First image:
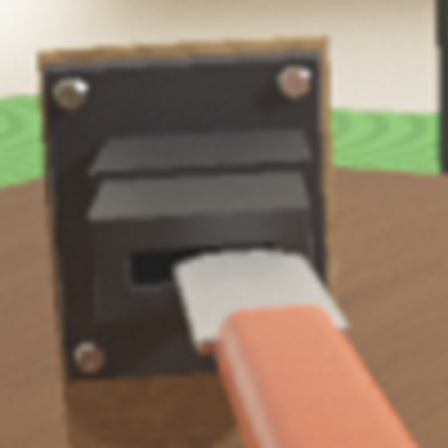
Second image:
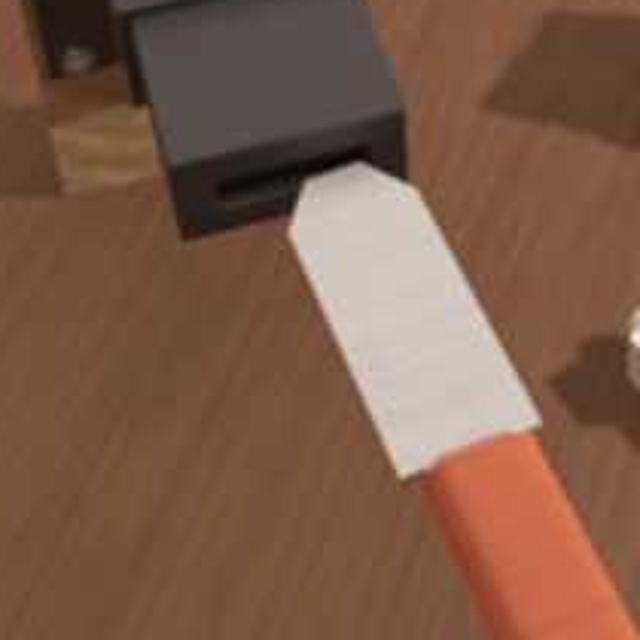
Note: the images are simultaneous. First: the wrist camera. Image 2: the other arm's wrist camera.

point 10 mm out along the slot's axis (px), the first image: (200,281)
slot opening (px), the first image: (201,266)
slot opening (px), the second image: (293,176)
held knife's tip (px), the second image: (333,173)
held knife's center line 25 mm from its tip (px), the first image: (252,295)
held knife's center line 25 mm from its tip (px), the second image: (400,309)
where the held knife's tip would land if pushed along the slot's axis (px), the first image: (234,251)
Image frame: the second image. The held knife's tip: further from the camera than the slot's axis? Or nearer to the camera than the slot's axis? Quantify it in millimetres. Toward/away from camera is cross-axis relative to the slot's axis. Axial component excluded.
1.2 mm nearer
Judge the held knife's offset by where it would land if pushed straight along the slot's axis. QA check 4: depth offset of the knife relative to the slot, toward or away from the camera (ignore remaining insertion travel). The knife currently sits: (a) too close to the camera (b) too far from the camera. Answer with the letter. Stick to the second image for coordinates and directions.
a
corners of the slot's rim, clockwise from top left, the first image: (128,252), (273,244), (274,279), (130,287)
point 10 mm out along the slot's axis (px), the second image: (310,230)
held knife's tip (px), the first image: (234,256)
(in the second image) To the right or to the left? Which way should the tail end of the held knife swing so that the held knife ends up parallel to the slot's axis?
left
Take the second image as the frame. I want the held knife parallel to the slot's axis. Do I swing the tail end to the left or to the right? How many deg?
6° left
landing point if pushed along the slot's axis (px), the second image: (327,158)
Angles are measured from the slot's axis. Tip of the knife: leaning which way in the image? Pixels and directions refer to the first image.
Left
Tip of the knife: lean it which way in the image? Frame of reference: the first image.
Right
